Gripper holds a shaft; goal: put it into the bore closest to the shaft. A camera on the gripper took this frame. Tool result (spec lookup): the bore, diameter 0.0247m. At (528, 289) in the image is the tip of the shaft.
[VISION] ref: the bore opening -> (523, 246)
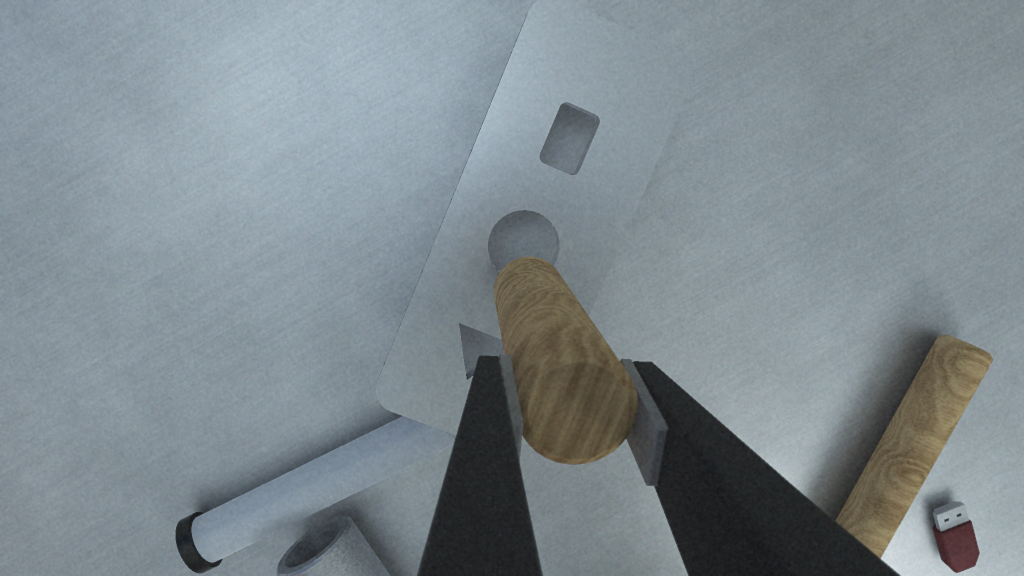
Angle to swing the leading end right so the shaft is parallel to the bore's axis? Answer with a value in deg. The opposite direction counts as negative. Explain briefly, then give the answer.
Leading end at (528, 289)
50 mm back along its center line: (545, 332)
If it were straight, that would be at (551, 326)
The difference has a component of 5.8 px left
At about 4.0 px/mm, that's 5.8 / 4.0 = 1.4 mm
Its back end leans asin(1.4 / 50) = 2° that way, so its leading end points right
Answer: -2
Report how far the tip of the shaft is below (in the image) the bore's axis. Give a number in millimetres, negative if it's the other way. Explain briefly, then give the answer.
Leading end at (528, 289), bore at (523, 246)
Gap along the axis ≈ 20.6 mm
Pushed straight in, it lands at (521, 279)
Its miss has a component of 32.7 px down in the image
Scale that way ≈ 2.89 px/mm
Offset = 32.7 / 2.89 = 11.3 mm
Answer: 11.3
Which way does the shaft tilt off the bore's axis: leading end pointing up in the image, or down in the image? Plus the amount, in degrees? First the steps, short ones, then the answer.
Leading end at (528, 289)
50 mm back along its center line: (545, 332)
If it were straight, that would be at (551, 326)
The difference has a component of 5.5 px down in the image
At about 3.93 px/mm, that's 5.5 / 3.93 = 1.4 mm
Its back end leans asin(1.4 / 50) = 2° that way, so its leading end points up in the image
Answer: Up, 2°
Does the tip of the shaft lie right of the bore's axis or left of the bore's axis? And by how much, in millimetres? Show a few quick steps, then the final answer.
Leading end at (528, 289), bore at (523, 246)
Gap along the axis ≈ 20.6 mm
Pushed straight in, it lands at (521, 279)
Its miss has a component of 2.4 px left
Scale that way ≈ 2.9 px/mm
Offset = 2.4 / 2.9 = 0.8 mm
Answer: Left, 0.8 mm
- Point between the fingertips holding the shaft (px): (562, 381)
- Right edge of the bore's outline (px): (559, 245)
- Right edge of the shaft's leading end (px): (556, 289)
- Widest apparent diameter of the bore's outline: 72 px
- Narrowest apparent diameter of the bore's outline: 71 px
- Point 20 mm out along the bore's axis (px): (530, 254)
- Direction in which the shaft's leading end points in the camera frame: [-0.06, -0.21, 0.98]
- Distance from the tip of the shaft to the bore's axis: 11.3 mm
